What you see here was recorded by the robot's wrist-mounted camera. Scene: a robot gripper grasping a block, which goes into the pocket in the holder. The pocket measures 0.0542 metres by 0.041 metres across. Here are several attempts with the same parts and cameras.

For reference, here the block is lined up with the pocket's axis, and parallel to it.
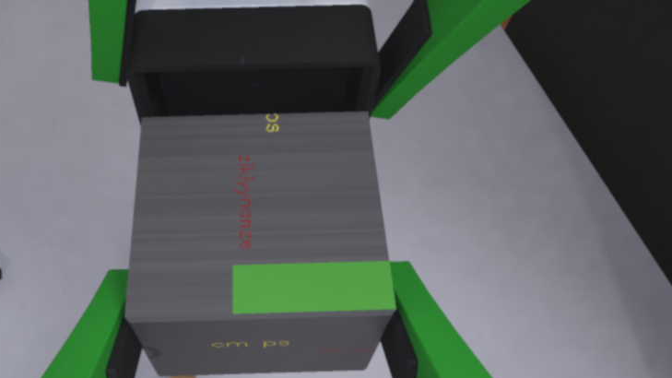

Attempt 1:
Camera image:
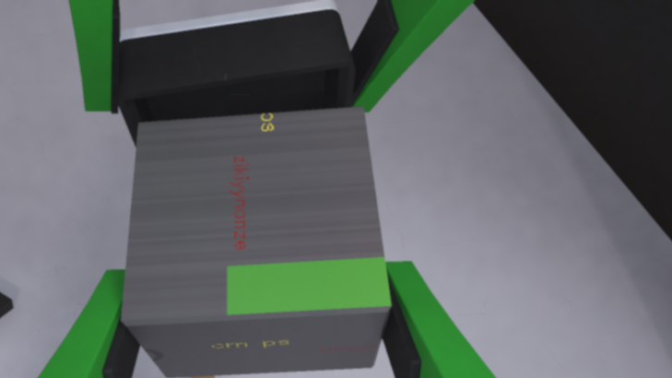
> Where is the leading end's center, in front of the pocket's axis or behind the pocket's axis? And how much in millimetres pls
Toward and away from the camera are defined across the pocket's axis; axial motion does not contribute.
in front, 8 mm

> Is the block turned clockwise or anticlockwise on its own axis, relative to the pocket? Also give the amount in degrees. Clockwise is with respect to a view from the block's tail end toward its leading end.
anticlockwise, 1°

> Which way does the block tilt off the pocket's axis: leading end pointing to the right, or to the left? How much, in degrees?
right, 6°

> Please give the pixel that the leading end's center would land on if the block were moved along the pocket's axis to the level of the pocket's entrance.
x=249, y=117

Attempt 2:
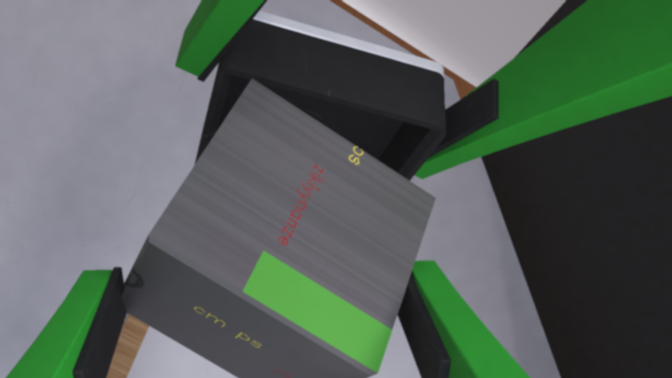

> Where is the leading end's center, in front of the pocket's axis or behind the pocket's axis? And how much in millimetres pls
in front, 5 mm

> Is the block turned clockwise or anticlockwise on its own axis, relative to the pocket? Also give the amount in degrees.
clockwise, 8°

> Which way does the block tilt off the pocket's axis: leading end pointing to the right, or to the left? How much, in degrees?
right, 16°

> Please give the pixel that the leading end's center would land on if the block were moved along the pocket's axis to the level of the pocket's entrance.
x=314, y=143

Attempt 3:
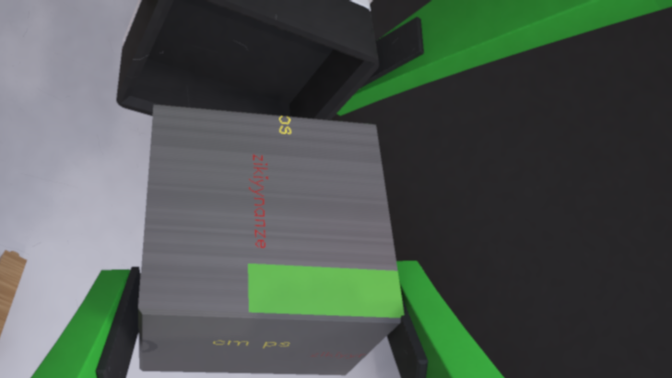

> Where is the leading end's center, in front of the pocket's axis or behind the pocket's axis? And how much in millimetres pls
behind, 1 mm

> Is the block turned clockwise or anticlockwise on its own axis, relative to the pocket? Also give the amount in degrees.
anticlockwise, 17°

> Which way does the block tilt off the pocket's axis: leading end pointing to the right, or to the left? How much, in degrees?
0°

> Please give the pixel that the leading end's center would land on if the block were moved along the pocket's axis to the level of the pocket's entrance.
x=252, y=87

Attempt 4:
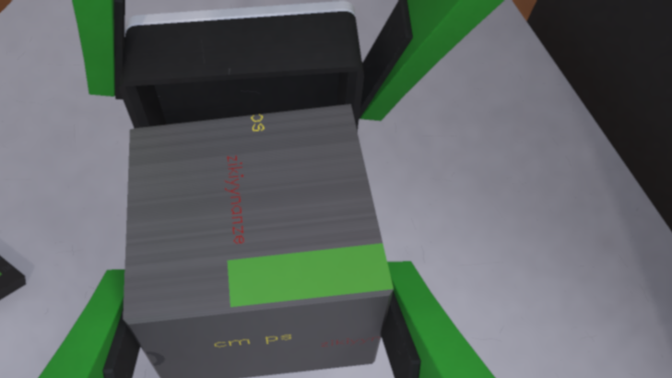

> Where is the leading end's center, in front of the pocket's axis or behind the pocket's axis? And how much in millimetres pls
in front, 3 mm

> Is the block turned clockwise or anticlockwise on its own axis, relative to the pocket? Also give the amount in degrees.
0°

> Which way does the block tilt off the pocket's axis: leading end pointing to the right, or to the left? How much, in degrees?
left, 4°

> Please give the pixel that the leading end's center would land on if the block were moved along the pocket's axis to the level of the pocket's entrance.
x=246, y=128

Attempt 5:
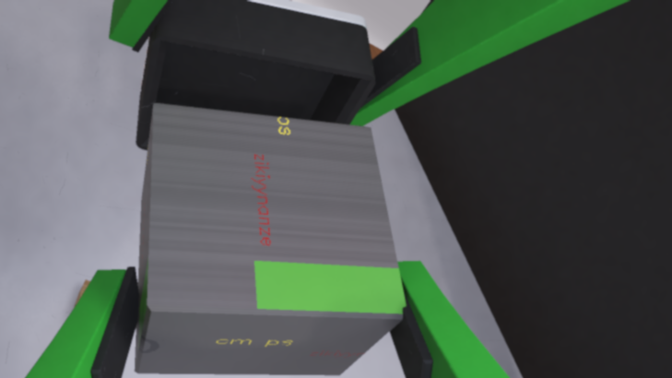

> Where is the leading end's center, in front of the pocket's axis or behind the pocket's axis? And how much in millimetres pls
in front, 8 mm

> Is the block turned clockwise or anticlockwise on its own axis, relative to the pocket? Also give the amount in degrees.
anticlockwise, 2°

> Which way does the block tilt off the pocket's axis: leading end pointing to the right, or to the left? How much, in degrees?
left, 2°

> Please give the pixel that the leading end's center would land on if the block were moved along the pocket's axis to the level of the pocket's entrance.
x=247, y=96

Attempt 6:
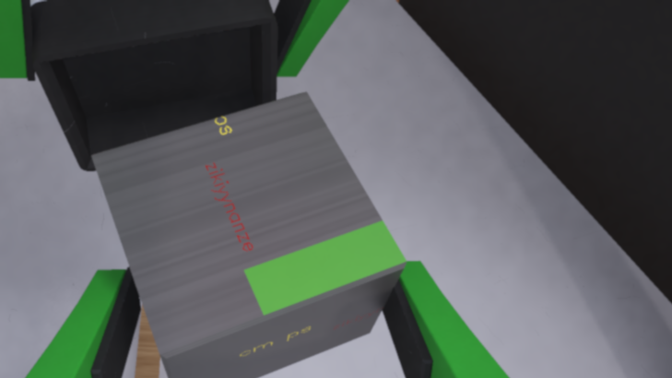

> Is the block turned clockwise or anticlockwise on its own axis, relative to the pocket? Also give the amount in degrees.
clockwise, 2°

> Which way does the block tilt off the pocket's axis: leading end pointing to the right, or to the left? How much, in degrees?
left, 9°

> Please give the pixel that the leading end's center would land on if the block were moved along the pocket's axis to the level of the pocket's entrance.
x=189, y=99

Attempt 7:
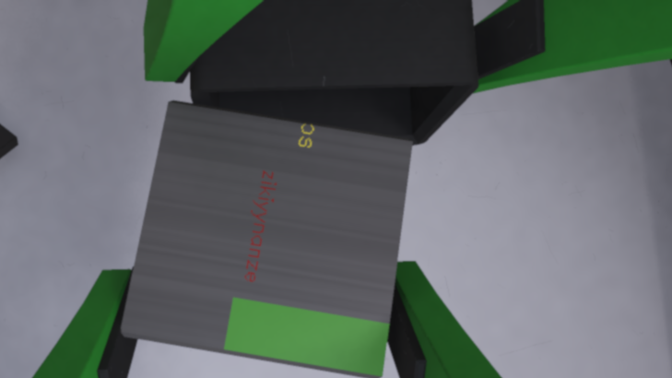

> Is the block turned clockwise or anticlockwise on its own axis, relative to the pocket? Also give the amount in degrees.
0°

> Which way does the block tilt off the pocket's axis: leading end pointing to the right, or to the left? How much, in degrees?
right, 11°

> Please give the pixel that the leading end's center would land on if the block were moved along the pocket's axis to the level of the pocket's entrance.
x=285, y=123
